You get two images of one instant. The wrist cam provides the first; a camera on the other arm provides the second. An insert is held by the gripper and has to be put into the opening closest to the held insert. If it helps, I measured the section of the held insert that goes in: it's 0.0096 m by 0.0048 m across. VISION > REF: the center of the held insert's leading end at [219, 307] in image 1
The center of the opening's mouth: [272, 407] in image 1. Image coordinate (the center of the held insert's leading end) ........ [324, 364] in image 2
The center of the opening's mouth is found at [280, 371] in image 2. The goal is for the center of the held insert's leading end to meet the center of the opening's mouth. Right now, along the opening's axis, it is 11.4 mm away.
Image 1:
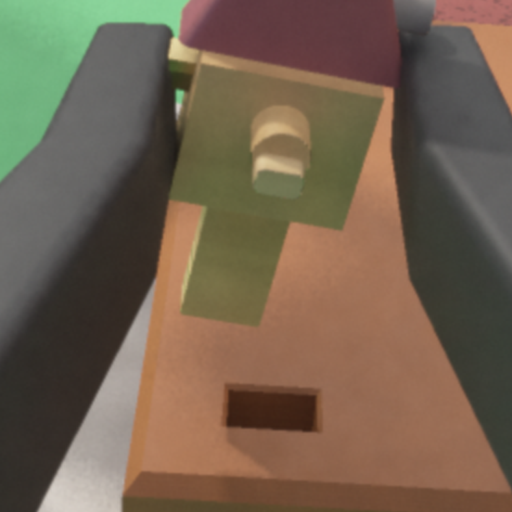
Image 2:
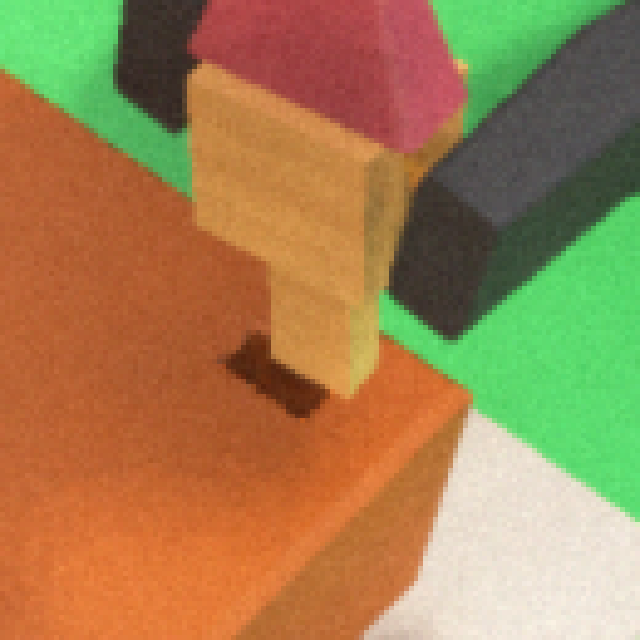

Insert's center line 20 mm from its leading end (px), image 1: [257, 171]
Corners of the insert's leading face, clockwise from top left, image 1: [183, 288], [256, 301], [256, 327], [181, 314]
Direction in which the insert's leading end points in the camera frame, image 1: [-0.24, 0.88, 0.42]
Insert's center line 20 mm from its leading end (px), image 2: [324, 214]
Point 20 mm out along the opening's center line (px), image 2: [301, 246]
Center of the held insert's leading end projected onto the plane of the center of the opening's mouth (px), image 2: [310, 431]
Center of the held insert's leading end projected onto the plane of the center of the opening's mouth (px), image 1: [214, 381]
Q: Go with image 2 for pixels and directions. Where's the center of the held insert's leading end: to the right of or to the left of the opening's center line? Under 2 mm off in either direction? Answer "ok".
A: Right
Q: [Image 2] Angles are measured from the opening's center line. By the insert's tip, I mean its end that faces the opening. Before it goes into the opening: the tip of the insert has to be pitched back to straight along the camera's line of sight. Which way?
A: Away from the lens
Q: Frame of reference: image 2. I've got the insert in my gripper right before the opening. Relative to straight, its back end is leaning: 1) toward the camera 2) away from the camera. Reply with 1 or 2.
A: 2
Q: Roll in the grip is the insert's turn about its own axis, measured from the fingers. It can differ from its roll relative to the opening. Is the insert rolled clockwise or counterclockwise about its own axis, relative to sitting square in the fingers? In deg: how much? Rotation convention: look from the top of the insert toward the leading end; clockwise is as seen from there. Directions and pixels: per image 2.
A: 1.7° counterclockwise
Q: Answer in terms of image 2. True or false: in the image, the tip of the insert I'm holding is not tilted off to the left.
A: True
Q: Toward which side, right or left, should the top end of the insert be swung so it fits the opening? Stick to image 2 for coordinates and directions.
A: right
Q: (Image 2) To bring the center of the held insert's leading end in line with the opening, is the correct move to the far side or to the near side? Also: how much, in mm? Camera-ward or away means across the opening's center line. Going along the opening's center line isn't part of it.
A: 7 mm to the far side
